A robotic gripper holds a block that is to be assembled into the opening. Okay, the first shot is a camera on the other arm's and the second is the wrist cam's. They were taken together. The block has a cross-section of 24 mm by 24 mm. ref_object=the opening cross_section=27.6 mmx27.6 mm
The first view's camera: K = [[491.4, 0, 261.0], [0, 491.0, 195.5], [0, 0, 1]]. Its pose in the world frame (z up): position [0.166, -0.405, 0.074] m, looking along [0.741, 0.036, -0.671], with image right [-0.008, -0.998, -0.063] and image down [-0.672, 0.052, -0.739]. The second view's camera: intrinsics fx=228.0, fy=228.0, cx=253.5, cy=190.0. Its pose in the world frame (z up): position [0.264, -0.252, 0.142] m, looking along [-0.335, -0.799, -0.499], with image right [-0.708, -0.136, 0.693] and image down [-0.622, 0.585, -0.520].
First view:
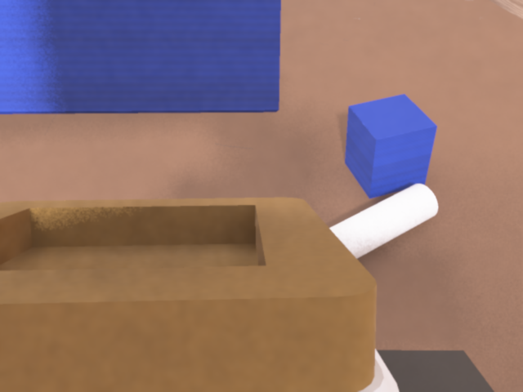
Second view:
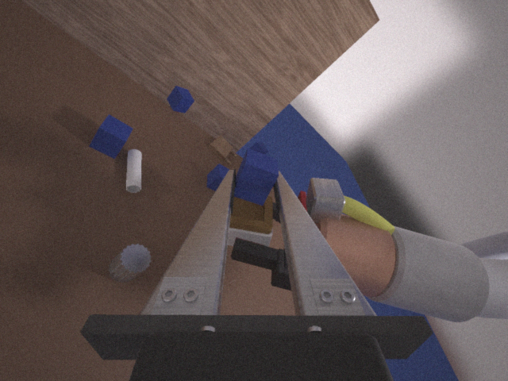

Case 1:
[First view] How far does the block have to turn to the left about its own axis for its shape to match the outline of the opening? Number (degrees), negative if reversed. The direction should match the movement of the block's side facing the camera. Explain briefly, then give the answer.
Across its leading end, its midline runs from (10, 93) to (265, 92)
Matched to the opening, that would run from (12, 92) to (265, 92)
So it's rolled about 2° to the right
So: 2
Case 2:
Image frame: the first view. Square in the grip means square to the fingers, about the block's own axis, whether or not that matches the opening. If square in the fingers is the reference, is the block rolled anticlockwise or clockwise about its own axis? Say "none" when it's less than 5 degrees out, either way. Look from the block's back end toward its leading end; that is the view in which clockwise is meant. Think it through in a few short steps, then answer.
Across its leading end, its midline runs from (10, 93) to (265, 92)
Square in the fingers, that would run from (8, 93) to (265, 91)
So it's rolled about 2° clockwise
So: none
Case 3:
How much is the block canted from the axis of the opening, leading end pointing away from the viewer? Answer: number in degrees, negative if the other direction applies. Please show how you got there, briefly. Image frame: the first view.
If it were straight, the block would be seen about 94° from end-on
It's seen about 83° from end-on
Its back end leans 94 - 83 = 11° toward the viewer, so its leading end points away from the viewer
So: 11
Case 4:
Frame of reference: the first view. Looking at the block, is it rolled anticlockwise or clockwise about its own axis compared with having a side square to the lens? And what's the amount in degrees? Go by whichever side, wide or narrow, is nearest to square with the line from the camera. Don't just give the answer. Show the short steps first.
Across its leading end, its midline runs from (10, 93) to (265, 92)
Square to the camera, that would run from (4, 95) to (262, 89)
So it's rolled about 9° clockwise
So: Clockwise, 9 degrees
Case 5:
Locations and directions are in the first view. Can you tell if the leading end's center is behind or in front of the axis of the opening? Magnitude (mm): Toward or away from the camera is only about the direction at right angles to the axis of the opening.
Behind, 1.3 mm
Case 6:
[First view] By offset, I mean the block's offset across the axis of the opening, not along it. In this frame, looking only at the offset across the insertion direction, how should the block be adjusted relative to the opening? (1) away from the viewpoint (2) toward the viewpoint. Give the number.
2
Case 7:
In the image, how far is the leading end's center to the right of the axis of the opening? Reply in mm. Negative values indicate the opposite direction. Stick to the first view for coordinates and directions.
3.0
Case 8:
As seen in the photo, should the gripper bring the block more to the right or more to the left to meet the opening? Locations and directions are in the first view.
It should bring it more to the left.
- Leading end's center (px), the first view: (140, 92)
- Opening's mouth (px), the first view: (114, 228)
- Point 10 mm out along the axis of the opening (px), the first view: (109, 122)
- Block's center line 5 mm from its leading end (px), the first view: (136, 37)
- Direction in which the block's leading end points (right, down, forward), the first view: [-0.01, 0.94, 0.33]
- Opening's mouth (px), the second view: (247, 206)
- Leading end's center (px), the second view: (248, 191)
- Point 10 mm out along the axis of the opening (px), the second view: (249, 196)
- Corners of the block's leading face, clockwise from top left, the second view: (234, 178), (262, 187), (262, 206), (231, 195)
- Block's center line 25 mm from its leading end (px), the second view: (260, 165)
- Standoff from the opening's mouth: 12.9 mm
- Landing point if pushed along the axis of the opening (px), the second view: (245, 204)
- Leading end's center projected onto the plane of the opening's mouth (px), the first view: (145, 224)
